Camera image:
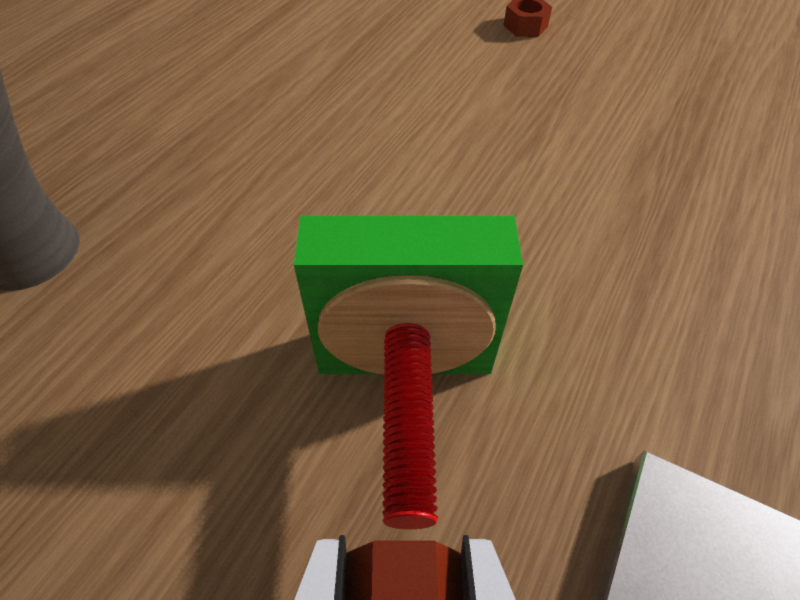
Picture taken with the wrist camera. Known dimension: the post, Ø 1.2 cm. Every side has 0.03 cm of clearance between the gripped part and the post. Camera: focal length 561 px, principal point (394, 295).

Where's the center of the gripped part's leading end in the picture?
(403, 552)

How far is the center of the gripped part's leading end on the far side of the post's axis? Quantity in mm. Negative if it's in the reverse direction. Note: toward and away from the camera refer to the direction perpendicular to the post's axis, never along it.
-7

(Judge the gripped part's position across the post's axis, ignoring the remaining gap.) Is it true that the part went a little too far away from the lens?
No

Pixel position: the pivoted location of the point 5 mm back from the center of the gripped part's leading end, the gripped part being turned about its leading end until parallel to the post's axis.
(403, 581)

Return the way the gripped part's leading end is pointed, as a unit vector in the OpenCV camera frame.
[0.00, -0.81, 0.59]

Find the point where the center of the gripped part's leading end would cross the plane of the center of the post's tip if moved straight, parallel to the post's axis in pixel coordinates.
(403, 513)

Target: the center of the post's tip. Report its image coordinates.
(410, 523)

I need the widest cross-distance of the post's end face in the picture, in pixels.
55

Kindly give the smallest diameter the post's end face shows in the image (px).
14

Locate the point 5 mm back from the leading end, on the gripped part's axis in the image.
(403, 581)
